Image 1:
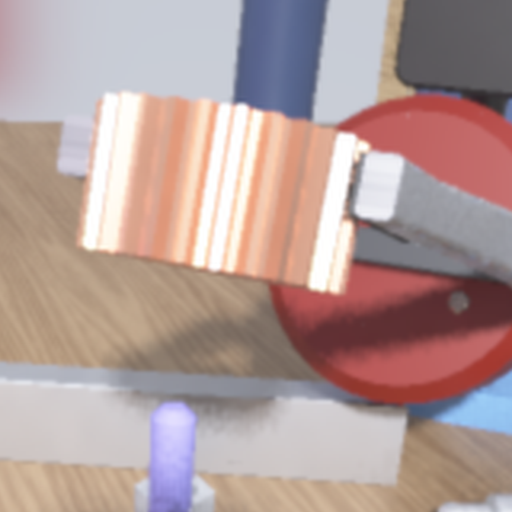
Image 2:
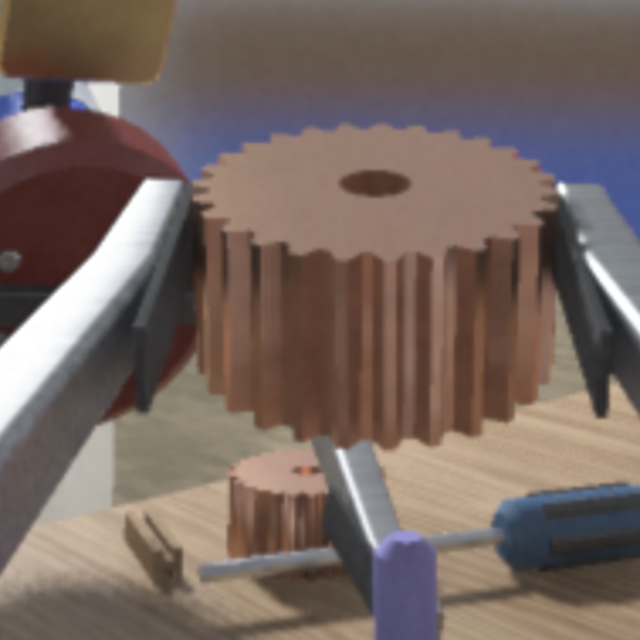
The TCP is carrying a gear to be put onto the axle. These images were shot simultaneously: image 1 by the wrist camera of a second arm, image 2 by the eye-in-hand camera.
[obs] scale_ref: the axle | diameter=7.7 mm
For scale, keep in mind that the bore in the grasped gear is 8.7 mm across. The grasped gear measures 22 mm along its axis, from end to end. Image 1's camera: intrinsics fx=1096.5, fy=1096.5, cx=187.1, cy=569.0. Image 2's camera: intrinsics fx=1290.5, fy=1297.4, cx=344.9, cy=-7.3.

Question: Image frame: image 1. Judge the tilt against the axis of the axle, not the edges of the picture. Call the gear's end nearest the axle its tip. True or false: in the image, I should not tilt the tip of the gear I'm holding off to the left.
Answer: True

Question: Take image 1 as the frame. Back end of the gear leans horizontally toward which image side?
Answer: Right

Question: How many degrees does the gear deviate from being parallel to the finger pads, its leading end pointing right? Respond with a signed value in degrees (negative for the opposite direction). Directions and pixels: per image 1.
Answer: 0

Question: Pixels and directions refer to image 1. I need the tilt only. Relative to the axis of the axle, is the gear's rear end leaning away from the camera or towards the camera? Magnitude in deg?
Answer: 16° away

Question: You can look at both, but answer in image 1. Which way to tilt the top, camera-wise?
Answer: Toward the camera.
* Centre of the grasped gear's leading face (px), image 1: (210, 270)
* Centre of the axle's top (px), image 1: (174, 406)
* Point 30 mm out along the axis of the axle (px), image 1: (182, 226)
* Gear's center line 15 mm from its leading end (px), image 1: (227, 173)
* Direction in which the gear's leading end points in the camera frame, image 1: [-0.17, 0.95, 0.24]
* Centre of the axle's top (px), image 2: (405, 536)
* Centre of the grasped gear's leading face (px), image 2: (374, 350)
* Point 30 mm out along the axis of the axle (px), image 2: (405, 289)
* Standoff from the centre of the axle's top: 23.0 mm
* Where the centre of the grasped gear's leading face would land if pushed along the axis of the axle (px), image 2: (373, 544)
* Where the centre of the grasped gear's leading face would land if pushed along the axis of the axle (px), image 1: (202, 406)

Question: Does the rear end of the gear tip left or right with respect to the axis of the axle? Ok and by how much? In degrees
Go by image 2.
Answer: 0°

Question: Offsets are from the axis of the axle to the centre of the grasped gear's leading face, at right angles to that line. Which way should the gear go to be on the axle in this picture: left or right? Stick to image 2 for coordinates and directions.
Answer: right

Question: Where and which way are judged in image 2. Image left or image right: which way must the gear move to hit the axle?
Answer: Image right
